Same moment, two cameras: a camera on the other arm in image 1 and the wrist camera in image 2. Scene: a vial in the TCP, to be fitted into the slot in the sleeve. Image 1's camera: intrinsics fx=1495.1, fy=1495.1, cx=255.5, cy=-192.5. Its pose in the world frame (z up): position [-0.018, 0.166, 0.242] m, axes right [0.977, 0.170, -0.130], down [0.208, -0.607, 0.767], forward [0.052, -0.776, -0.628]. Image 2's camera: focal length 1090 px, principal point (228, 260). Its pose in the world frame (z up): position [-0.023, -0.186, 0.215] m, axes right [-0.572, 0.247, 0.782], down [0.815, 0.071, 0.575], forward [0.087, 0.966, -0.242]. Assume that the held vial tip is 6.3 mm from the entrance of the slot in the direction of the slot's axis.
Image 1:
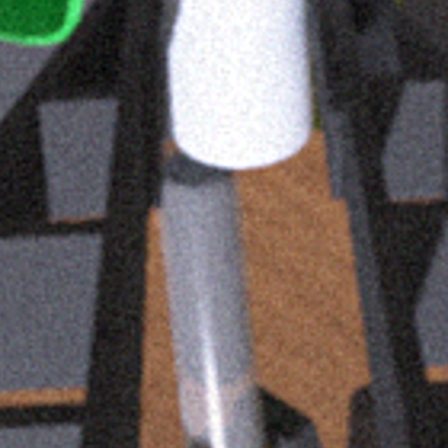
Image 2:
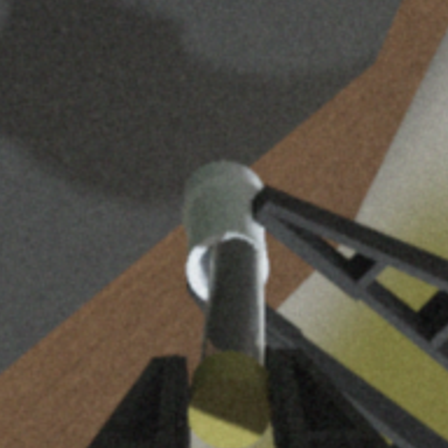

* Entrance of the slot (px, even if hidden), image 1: (243, 125)
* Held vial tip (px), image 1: (195, 162)
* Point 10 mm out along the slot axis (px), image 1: (247, 201)
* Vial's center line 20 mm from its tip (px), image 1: (209, 299)
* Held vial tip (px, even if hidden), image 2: (236, 253)
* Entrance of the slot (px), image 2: (227, 269)
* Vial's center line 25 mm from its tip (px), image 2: (233, 317)
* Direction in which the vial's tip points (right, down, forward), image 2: [0.03, -0.42, 0.91]
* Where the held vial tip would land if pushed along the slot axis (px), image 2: (235, 239)
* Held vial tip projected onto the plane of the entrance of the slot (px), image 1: (192, 114)

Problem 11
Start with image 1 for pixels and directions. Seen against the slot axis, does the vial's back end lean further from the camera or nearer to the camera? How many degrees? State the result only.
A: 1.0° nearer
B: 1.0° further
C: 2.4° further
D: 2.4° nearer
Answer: C

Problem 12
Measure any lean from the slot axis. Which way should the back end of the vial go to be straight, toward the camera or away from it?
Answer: Toward the camera, by 2.4°.

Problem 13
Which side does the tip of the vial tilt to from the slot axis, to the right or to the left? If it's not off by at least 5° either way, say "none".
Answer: none

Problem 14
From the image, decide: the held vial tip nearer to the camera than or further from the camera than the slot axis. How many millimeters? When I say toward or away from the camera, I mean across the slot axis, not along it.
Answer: Further, 2.9 mm

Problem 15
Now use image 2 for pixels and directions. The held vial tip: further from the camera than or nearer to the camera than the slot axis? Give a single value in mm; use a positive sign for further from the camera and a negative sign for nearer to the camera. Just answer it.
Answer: -6.0
